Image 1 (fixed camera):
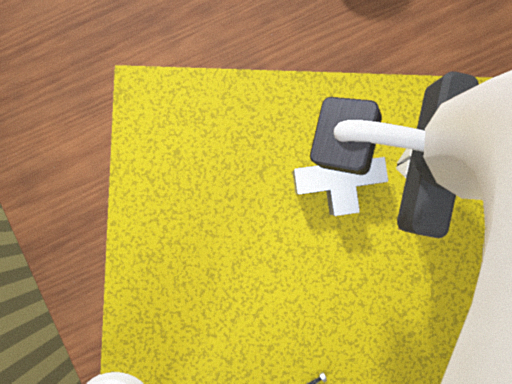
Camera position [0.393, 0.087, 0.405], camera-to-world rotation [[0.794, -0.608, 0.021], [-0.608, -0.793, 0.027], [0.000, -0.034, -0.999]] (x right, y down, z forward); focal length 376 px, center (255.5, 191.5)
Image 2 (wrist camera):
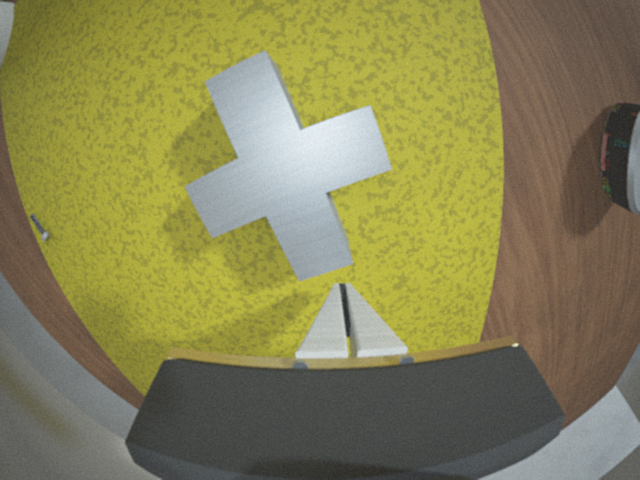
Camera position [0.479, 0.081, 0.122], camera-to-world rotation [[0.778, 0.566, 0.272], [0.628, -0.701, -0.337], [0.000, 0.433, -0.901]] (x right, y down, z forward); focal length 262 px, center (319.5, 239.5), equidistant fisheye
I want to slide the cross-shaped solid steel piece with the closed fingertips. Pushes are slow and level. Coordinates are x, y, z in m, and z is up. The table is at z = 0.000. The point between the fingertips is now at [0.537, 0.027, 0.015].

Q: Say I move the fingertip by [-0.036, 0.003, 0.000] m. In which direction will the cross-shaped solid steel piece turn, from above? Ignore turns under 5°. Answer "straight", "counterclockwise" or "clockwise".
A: clockwise

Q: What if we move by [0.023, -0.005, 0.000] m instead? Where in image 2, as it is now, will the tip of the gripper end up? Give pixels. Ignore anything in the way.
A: [366, 315]

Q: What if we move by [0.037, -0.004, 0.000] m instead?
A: [384, 325]
